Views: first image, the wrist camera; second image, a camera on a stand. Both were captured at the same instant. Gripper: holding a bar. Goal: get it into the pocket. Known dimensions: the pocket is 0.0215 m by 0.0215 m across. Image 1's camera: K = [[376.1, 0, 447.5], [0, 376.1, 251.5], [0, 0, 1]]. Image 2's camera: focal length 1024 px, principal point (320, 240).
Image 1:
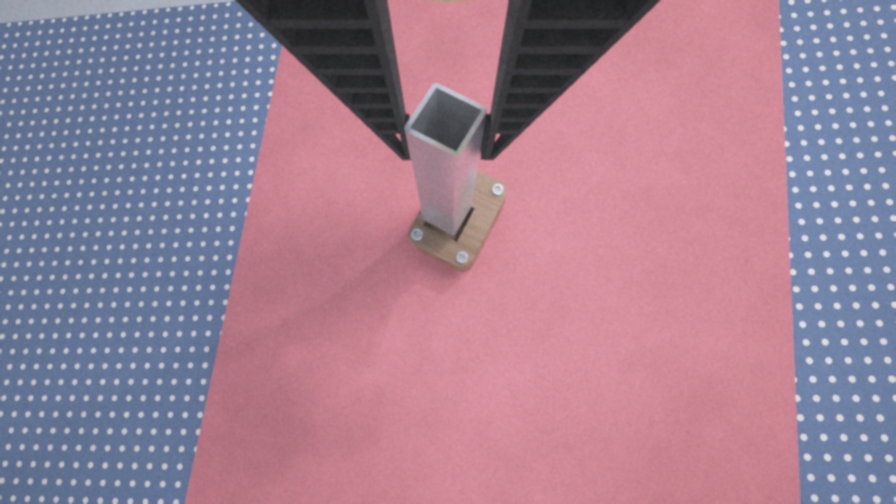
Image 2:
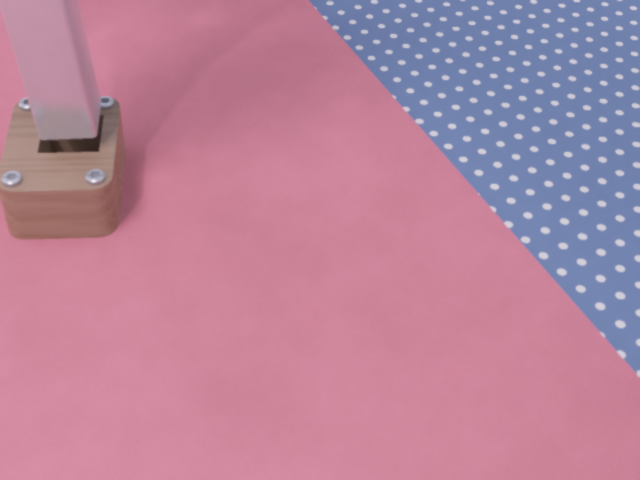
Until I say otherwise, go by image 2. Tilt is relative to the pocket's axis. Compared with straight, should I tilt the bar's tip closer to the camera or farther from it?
Closer to the camera.
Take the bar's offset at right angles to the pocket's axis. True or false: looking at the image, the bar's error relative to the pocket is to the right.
True
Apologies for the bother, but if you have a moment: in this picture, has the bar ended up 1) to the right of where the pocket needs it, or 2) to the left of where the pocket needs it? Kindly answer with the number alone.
1
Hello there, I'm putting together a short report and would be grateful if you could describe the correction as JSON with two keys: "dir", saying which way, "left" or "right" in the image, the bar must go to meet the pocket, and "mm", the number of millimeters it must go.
{"dir": "left", "mm": 0.7}
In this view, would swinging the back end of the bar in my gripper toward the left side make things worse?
Yes
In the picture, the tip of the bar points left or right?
right
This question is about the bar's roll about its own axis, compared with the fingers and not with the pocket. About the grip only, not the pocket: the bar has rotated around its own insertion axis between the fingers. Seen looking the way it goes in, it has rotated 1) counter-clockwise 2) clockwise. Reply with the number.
2
